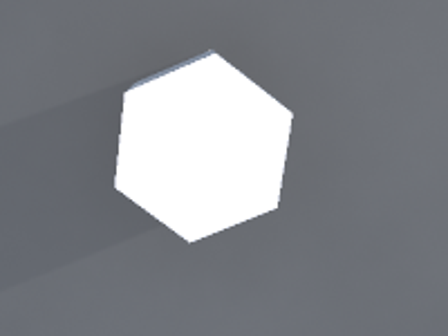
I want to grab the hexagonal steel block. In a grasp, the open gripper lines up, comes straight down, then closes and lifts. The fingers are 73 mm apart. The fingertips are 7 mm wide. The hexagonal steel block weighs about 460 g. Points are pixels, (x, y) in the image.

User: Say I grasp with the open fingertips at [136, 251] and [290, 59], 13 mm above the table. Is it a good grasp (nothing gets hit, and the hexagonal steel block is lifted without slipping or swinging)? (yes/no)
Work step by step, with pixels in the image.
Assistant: Way in: clear.
The fingers overlap it by 21 mm from their tips.
Width at the pads: 43 mm
Once gripped, the pads press on it head-on.
Weight: about 460 g
Center of mass: [201, 141], 6 mm horizontally from the middle of where it's gripped
The pads can hold that.
Answer: yes
